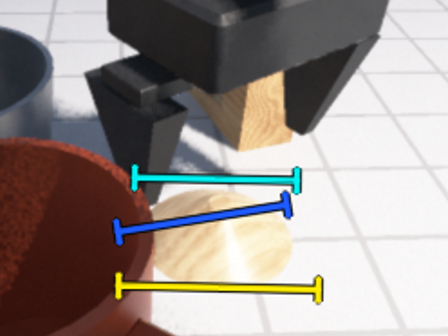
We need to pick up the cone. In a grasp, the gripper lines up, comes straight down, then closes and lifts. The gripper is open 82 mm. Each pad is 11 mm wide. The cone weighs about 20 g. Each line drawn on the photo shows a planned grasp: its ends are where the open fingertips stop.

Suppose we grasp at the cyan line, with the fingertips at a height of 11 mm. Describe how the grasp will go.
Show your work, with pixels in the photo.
Open fingertips: (134, 177) and (296, 180)
Way in: clear.
Between the pads: nothing. They close 3 mm short of it.
Answer: The fingers miss it, and close on air.
